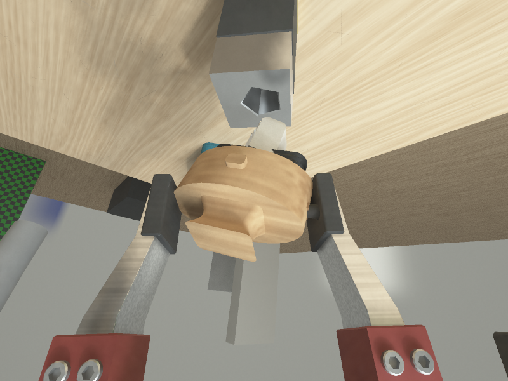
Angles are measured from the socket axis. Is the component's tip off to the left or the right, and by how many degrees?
The right, 12.9°
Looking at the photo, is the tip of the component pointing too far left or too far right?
It's pointing too far right.
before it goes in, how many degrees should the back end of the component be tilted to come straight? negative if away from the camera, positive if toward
-17.5°
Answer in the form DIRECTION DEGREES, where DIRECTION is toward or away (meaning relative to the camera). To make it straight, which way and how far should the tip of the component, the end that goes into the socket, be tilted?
toward 17.5
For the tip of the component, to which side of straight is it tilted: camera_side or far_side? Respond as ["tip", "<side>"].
["tip", "far_side"]
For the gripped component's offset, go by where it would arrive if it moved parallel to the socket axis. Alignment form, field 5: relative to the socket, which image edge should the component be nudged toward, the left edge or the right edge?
Left edge
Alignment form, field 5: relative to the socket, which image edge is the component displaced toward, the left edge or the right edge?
Right edge
